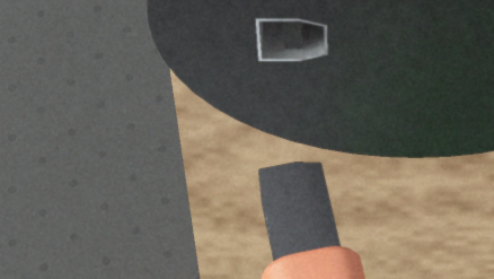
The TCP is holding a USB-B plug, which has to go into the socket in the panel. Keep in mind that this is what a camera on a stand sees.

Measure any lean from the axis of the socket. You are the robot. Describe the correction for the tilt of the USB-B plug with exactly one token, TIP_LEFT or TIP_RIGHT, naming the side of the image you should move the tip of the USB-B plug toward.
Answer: TIP_RIGHT
